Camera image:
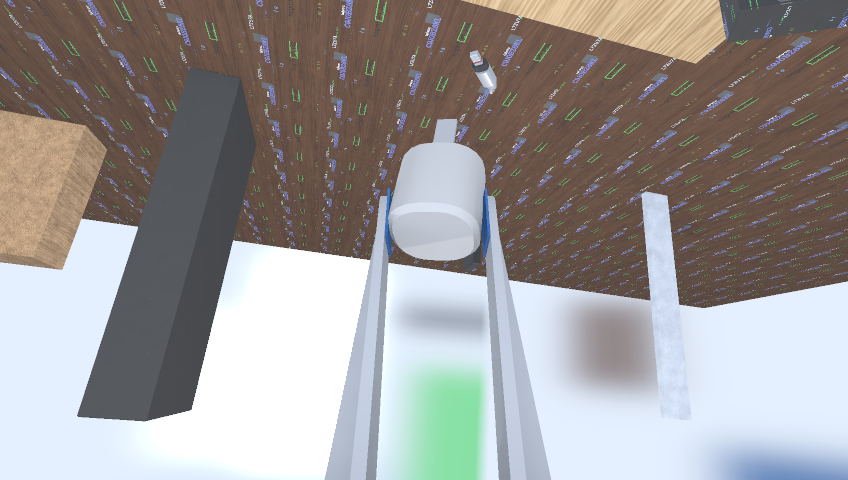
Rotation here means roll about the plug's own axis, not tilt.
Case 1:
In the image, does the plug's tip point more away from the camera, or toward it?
away
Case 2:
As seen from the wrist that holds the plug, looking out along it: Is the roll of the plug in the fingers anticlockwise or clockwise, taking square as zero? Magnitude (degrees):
anticlockwise, 9 degrees
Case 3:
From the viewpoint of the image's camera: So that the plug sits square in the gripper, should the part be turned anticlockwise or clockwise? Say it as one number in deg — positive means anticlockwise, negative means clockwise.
-9
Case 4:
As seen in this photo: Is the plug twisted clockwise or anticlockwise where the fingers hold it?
anticlockwise
